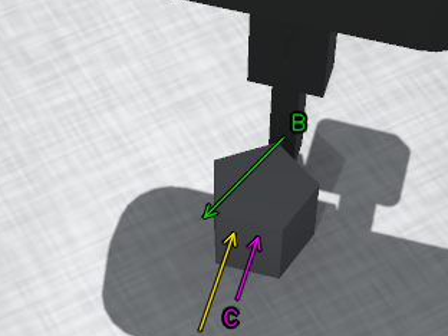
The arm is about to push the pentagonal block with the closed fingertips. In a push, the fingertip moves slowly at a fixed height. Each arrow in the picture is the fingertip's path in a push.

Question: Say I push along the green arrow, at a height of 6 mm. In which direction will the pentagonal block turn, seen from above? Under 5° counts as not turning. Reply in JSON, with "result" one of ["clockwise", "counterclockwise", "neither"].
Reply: {"result": "counterclockwise"}
